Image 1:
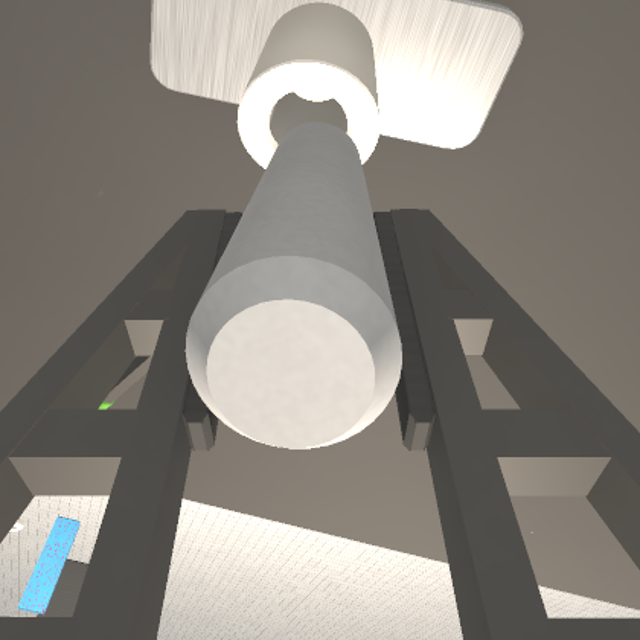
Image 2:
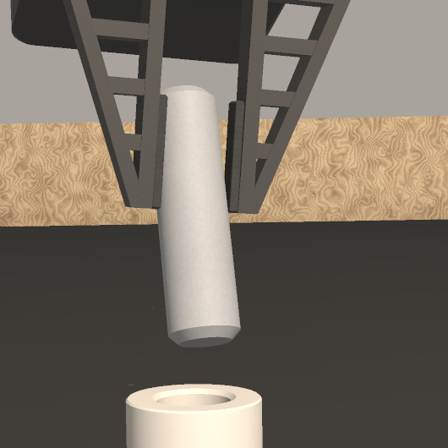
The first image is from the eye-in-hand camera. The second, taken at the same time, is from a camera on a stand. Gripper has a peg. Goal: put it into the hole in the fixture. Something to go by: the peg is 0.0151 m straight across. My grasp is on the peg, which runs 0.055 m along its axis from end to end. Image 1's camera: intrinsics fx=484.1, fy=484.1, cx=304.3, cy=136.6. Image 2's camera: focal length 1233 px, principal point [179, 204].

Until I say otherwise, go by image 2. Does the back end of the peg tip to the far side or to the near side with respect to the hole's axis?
Far side
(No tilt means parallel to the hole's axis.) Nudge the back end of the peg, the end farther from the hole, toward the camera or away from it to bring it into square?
Toward the camera
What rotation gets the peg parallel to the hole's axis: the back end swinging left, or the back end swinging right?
Right
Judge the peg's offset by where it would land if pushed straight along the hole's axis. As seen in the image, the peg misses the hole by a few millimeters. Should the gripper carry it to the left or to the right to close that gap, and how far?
To the left, 2.6 mm
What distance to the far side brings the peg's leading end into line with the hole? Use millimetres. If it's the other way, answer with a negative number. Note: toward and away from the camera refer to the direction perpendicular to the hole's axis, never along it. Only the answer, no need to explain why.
-0.4
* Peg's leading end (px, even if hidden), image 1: [317, 162]
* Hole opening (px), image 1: [307, 127]
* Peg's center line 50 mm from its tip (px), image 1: [295, 331]
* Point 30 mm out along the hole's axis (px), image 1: [290, 232]
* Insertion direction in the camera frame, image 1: [0.09, -0.52, 0.85]
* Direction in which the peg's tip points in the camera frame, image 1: [0.06, -0.20, 0.98]
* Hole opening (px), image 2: [193, 396]
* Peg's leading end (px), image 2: [205, 342]
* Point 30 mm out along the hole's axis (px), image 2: [191, 252]
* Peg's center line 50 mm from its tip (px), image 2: [182, 115]
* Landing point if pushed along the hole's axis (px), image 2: [206, 396]
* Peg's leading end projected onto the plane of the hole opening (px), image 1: [321, 129]
